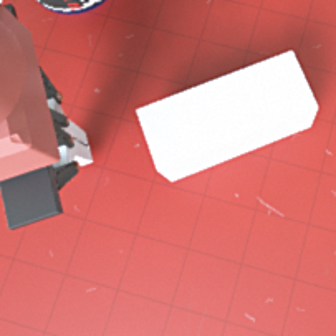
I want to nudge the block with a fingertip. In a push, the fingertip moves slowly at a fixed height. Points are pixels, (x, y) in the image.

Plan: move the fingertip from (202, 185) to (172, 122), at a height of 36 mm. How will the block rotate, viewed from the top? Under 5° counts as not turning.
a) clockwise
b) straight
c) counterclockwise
a
